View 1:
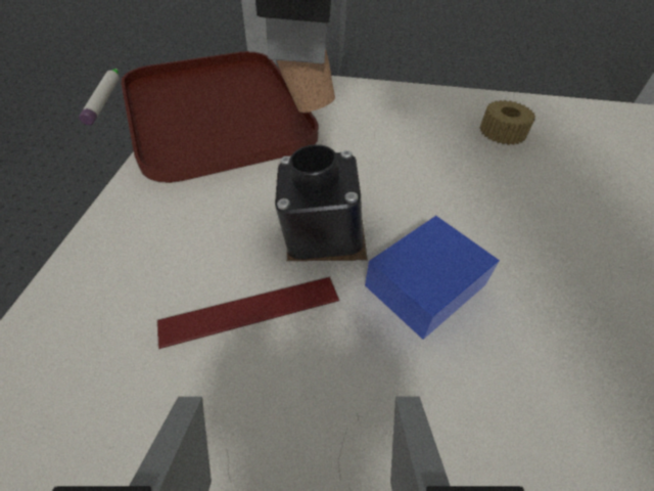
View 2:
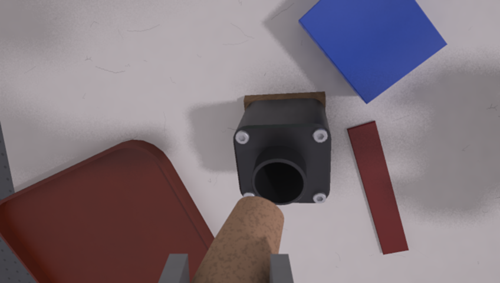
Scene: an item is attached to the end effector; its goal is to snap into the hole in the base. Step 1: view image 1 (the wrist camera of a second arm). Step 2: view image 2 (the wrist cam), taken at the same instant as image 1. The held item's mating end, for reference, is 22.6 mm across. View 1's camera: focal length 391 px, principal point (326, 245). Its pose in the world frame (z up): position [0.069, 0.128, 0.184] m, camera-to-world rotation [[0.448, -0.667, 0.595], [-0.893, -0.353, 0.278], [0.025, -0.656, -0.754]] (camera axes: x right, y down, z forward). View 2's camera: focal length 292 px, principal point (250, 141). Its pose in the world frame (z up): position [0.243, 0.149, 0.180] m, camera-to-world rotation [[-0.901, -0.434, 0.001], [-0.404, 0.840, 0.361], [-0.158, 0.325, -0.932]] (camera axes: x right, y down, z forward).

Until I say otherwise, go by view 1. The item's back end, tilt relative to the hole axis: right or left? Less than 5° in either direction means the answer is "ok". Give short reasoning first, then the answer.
Tip at (316, 103)
10 mm back along its center line: (310, 83)
If it were straight, that would be at (314, 84)
The difference has a component of 3.8 px left
At about 2.11 px/mm, that's 3.8 / 2.11 = 1.8 mm
Its back end leans asin(1.8 / 10) = 10° that way, so its tip points right
So: left
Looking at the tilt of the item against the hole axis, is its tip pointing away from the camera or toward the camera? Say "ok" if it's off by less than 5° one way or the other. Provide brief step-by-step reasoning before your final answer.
If it were straight, the item would be seen about 61° from end-on
It's seen about 74° from end-on
Its back end leans 74 - 61 = 13° away from the camera, so its tip points toward the camera
So: toward
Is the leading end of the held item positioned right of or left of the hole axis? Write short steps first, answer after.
Tip at (316, 103), hole at (312, 158)
Gap along the axis ≈ 28.4 mm
Pushed straight in, it lands at (322, 151)
Its miss has a component of 10.9 px right
Scale that way ≈ 1.85 px/mm
Offset = 10.9 / 1.85 = 5.9 mm
So: right
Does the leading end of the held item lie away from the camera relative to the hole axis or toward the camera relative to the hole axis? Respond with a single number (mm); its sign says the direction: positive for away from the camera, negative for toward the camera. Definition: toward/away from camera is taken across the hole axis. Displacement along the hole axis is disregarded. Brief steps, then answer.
View 1: tip at (316, 103), hole at (312, 158)
View 2: tip at (259, 213), hole at (278, 183)
Let g be the gap along the axis, d the offset away from view 1's camera, and s the offset to the right in view 1
s ≈ 5.9 mm
In view 1 it looks 25.7 mm out along the axis: 0.81 g + 0.59 d - 0.01 s = 25.7
In view 2 it looks -5.9 mm across the axis (right is positive): -0.98 d - 0.2 s = -5.9
Solving: g = 28.3 mm, d = 4.8 mm
So: 4.8
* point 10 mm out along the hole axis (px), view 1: (310, 142)
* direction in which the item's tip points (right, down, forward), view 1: [0.29, 0.76, 0.58]
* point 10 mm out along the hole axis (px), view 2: (277, 196)
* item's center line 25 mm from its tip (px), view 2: (236, 274)
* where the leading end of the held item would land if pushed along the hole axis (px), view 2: (266, 173)
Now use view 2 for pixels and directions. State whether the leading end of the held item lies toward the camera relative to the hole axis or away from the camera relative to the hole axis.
toward
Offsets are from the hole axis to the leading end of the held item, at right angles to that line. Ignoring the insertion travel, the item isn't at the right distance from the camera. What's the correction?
Move it farther from the camera.
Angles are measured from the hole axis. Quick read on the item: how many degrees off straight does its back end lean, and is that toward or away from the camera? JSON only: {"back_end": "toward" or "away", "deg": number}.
{"back_end": "away", "deg": 13}
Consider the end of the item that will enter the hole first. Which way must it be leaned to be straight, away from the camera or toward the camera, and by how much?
Away from the camera, 13°
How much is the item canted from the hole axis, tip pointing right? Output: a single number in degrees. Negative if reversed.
10
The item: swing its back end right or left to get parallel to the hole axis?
right
